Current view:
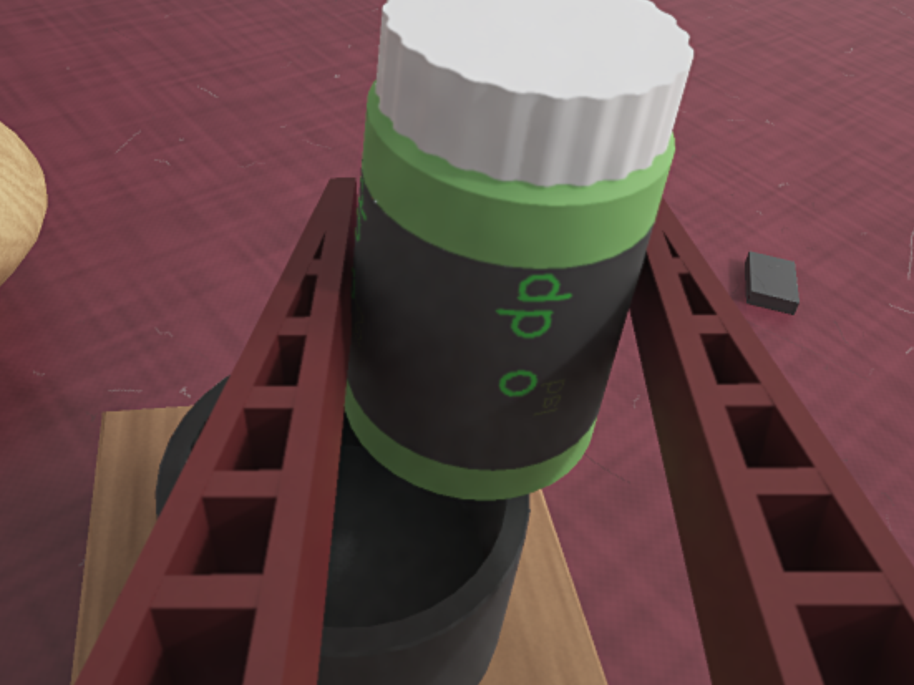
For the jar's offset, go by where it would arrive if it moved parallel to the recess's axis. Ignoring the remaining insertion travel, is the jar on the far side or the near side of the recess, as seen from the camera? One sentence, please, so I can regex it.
It is on the far side.
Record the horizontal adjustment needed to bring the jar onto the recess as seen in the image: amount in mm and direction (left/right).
18 mm left
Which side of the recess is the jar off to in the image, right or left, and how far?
Right, 18 mm
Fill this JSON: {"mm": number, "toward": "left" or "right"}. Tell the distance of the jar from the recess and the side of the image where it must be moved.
{"mm": 18, "toward": "left"}
